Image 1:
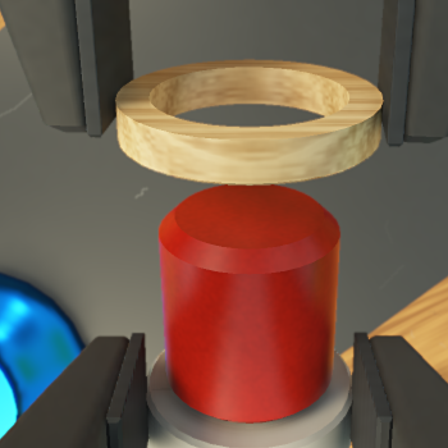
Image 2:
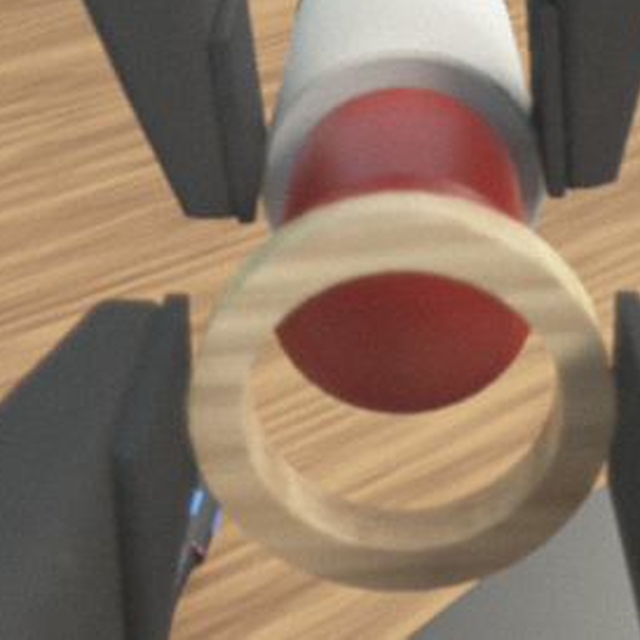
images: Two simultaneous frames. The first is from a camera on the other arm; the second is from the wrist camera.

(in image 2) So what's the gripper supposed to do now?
It's lined up and straight, so push it straight on.
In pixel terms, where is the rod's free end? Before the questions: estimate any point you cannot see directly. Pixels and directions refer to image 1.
(249, 212)
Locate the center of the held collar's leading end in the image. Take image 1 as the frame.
(249, 133)
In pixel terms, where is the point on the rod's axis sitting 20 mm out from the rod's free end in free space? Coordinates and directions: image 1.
(249, 49)
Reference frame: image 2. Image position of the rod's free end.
(402, 309)
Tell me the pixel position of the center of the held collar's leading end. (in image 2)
(402, 377)
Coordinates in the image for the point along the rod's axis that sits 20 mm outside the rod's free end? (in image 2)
(402, 457)
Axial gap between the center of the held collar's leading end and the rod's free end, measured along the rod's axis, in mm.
10.2 mm
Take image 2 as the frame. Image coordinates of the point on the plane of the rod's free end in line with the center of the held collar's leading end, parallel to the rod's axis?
(402, 309)
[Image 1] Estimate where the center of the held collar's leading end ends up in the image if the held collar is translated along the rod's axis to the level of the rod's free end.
(249, 212)
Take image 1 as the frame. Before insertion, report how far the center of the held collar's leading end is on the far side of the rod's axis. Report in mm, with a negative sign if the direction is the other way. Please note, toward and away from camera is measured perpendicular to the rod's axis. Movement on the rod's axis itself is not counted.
0.0
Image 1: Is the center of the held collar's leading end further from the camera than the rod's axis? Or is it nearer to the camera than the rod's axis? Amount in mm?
0.0 mm
